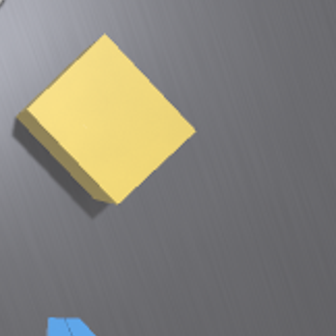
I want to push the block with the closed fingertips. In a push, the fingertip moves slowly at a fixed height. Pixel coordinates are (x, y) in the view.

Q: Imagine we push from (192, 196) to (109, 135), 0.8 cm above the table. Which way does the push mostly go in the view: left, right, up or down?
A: left

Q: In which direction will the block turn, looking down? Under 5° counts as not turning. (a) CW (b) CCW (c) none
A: c
